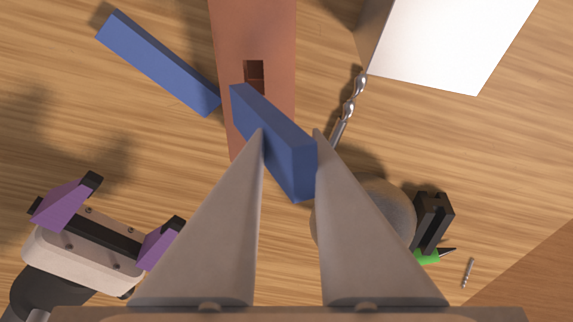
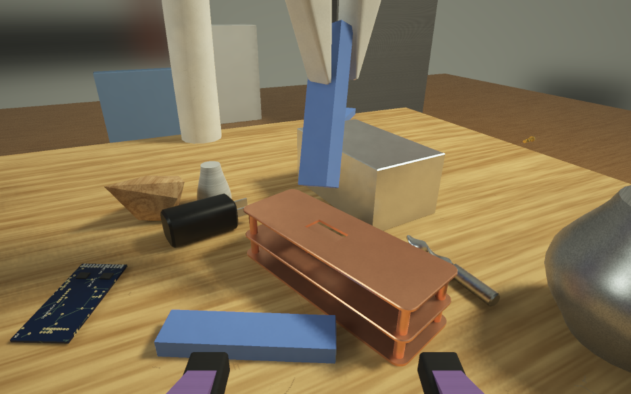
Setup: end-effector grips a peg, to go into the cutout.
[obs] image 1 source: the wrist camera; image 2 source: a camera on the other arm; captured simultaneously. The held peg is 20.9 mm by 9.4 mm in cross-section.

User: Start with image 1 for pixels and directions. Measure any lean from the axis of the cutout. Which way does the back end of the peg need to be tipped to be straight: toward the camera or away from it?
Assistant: The back end needs to be tipped away from the camera.

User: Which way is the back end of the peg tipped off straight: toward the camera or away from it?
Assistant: The back end is tipped toward the camera.

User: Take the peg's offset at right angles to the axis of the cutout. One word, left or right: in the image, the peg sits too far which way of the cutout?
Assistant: left

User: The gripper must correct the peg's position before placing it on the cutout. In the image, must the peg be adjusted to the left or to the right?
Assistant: To the right

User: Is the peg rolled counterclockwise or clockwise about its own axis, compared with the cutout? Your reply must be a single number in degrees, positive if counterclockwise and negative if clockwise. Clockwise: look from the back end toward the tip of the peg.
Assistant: 0.0

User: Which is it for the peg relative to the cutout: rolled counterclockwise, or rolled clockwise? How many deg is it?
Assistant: 0.0 deg

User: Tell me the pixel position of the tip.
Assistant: [239, 103]

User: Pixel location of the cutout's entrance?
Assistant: [253, 78]

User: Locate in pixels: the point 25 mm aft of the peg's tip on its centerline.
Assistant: [253, 118]

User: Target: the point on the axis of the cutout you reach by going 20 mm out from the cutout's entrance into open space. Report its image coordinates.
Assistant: [251, 97]

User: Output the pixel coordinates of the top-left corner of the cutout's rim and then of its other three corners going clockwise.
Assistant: [242, 60], [263, 60], [264, 95], [245, 95]

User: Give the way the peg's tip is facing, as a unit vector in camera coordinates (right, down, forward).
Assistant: [-0.37, -0.39, 0.84]

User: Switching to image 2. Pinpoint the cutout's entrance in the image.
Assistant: [326, 230]

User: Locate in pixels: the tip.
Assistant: [317, 186]

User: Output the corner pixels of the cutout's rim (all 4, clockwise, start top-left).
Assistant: [304, 226], [319, 219], [348, 234], [333, 242]

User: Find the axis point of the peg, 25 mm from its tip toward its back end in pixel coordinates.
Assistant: [322, 139]

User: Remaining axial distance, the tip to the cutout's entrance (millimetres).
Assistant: 28.3 mm

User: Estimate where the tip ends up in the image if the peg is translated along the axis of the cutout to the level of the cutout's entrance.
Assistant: [317, 232]

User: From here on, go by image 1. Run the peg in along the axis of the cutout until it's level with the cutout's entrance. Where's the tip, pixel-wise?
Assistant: [244, 75]

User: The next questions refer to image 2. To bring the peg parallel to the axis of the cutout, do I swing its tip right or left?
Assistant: Right

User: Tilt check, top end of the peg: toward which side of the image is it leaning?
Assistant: Right

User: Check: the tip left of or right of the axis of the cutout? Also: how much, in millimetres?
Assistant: Left, 5.0 mm

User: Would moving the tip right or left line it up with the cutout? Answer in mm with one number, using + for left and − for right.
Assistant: -5.0
